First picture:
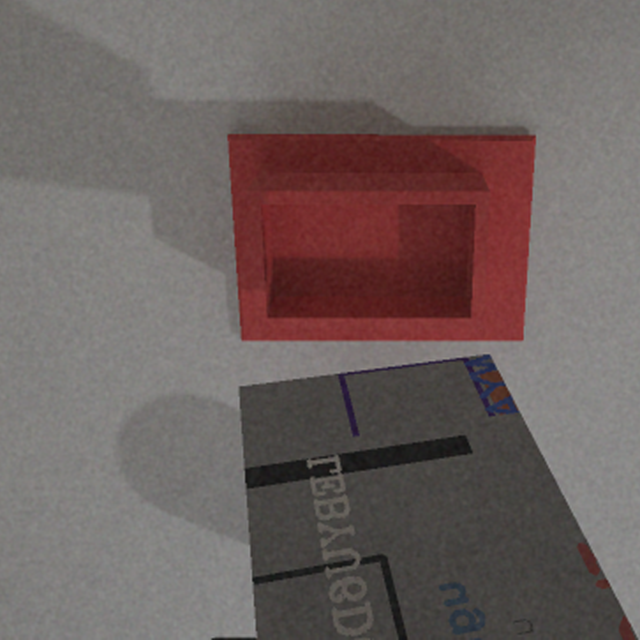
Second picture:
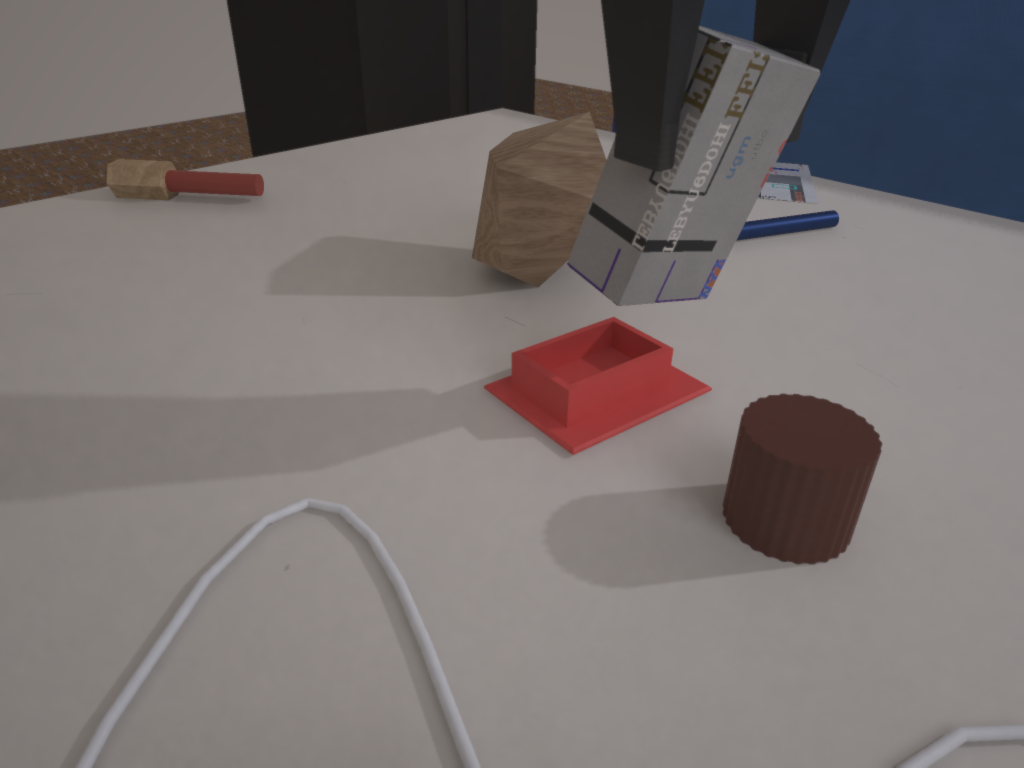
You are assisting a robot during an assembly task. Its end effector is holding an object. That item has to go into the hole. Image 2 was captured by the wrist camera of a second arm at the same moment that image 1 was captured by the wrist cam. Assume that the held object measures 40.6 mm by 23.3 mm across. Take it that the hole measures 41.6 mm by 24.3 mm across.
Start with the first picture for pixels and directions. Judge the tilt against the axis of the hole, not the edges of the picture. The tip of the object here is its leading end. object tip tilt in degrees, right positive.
-13

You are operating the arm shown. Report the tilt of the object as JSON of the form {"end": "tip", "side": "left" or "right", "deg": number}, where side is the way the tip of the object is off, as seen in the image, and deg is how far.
{"end": "tip", "side": "left", "deg": 13}
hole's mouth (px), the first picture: (368, 262)
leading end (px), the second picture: (638, 283)
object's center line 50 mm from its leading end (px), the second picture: (710, 120)
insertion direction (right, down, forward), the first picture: [0.00, -0.31, 0.95]
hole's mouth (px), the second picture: (593, 350)
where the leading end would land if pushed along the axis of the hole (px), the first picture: (371, 336)
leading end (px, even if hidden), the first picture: (367, 421)

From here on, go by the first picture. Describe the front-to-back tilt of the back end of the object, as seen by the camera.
Leaning away from the camera

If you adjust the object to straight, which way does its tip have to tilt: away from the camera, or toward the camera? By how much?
Away from the camera, 10 degrees
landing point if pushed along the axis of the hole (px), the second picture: (628, 370)

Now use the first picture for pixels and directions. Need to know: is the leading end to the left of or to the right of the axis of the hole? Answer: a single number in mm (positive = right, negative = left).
1
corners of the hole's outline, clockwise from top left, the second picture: (522, 353), (613, 321), (662, 347), (570, 384)
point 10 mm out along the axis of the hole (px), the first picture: (367, 282)
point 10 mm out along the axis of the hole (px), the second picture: (595, 324)
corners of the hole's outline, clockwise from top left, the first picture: (260, 204), (475, 204), (471, 318), (266, 318)
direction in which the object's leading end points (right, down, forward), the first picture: [-0.22, -0.48, 0.85]
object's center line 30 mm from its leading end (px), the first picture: (410, 581)

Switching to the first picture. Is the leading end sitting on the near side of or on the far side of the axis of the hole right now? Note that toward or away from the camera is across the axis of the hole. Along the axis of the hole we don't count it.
far side

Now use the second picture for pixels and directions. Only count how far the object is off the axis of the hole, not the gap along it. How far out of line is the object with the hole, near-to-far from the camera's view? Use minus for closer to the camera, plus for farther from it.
-11 mm
